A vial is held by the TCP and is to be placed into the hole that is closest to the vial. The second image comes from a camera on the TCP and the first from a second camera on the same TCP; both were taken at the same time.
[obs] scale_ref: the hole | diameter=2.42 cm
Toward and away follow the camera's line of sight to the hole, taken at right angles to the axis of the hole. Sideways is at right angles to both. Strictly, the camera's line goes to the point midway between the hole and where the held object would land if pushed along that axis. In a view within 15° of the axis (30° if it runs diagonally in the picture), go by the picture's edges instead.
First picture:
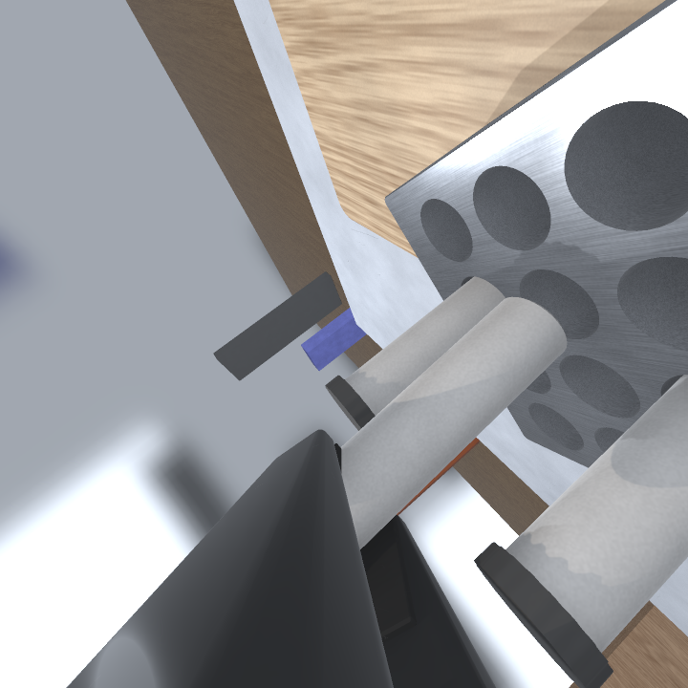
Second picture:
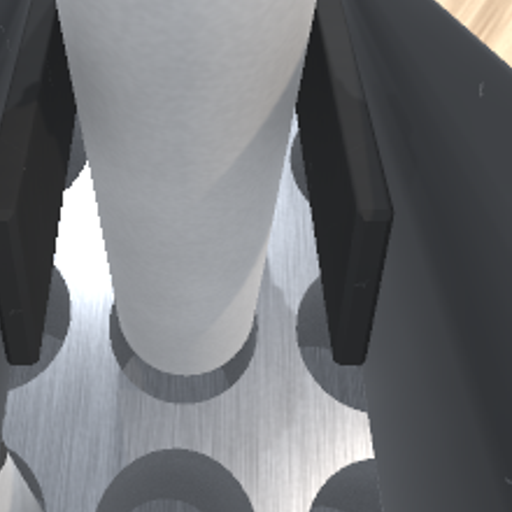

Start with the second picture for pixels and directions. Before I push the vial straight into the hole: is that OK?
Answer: No. Swing the vial's rear end 2.6° to the right, pivoting on its tip. Then guide it straight in.
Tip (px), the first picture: (533, 324)
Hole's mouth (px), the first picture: (555, 305)
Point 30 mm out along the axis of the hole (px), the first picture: (480, 370)
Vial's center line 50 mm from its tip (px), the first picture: (403, 446)
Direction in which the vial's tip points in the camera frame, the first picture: [0.75, -0.64, 0.15]
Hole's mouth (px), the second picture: (183, 324)
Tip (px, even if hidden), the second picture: (186, 305)
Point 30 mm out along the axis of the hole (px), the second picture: (193, 256)
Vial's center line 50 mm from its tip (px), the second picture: (186, 158)
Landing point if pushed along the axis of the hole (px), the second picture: (183, 323)
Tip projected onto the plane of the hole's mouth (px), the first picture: (555, 305)
